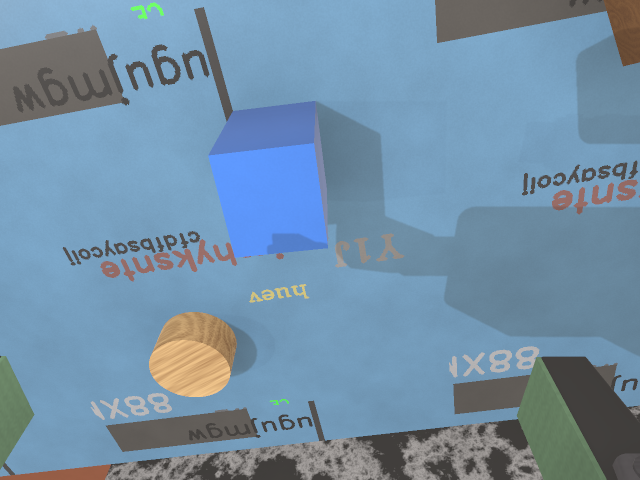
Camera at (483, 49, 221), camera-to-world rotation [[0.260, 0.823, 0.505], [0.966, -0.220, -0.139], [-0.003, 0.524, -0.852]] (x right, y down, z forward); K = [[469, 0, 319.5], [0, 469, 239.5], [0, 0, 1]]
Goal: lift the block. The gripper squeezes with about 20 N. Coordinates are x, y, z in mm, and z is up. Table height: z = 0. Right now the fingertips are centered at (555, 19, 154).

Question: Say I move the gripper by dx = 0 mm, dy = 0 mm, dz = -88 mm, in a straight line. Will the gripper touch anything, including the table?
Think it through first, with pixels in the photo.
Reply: Path of the gripper's tip: (273, 386) to (294, 197)
Height above the table: 154 mm to 66 mm
Nothing is in the way.
Answer: No

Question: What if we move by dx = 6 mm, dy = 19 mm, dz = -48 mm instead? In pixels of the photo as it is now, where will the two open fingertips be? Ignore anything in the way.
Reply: (177, 260) and (531, 260)

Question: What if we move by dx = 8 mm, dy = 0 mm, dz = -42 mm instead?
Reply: (115, 289) and (473, 290)

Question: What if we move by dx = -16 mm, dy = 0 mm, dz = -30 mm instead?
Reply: (49, 246) and (477, 246)

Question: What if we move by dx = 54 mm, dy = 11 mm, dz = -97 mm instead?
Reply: (233, 289) and (473, 289)

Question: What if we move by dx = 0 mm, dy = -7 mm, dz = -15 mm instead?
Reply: (31, 342) and (473, 343)

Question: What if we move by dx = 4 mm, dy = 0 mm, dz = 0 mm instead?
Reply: (32, 398) and (526, 399)
